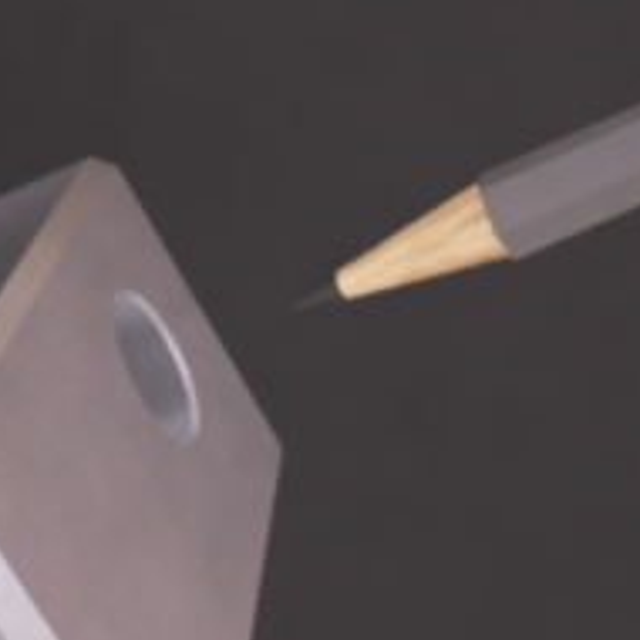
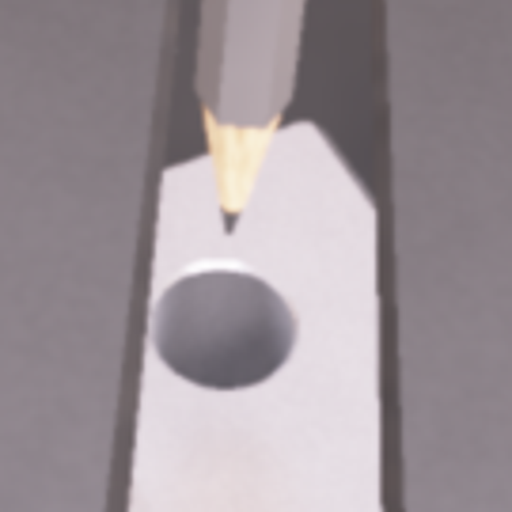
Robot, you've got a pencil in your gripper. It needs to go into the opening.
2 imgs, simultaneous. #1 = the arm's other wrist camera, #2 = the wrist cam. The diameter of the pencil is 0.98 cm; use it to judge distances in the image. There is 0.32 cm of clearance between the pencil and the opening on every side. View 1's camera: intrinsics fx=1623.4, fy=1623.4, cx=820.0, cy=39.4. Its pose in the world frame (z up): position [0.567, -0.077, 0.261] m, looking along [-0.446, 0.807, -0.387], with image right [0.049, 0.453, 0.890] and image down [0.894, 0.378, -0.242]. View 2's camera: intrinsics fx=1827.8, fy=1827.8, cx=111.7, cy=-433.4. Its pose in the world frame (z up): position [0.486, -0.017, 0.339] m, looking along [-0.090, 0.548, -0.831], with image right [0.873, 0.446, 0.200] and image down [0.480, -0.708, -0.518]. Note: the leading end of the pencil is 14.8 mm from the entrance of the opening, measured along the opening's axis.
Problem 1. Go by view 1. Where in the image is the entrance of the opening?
(157, 366)

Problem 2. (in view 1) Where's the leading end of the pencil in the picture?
(292, 307)

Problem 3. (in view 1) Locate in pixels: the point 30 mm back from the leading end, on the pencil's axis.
(553, 192)

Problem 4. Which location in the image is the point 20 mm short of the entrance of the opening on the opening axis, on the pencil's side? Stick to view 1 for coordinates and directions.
(337, 281)

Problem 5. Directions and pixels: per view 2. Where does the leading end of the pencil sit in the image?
(228, 231)

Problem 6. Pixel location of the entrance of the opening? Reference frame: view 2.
(222, 323)

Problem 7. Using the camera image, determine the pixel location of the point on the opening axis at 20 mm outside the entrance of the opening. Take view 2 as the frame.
(225, 198)

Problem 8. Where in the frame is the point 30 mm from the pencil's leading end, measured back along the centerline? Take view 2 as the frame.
(247, 52)

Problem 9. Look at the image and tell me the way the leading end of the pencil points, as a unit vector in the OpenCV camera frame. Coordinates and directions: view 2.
[-0.02, 0.81, 0.59]

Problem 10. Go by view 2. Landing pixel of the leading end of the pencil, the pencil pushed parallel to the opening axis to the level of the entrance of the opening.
(226, 323)

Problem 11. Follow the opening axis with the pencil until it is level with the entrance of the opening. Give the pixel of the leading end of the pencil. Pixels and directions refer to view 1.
(159, 369)

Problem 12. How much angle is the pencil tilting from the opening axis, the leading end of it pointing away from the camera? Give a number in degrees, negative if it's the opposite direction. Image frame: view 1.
7

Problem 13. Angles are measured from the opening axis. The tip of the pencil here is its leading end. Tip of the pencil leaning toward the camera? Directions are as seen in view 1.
No

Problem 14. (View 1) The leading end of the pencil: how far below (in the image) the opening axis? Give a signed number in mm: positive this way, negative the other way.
0.5
